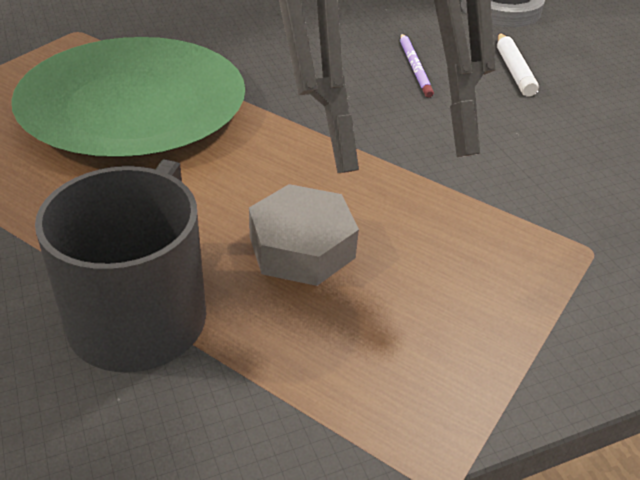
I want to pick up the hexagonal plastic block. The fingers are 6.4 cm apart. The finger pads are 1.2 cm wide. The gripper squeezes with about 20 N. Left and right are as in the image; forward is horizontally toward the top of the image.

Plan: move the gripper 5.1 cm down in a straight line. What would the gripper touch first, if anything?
Nothing
